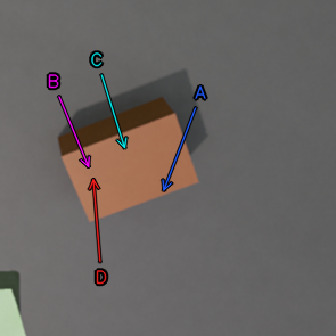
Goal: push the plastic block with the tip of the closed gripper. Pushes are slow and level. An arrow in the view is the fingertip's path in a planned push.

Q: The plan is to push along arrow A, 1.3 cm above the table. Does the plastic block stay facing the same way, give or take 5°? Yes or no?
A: No
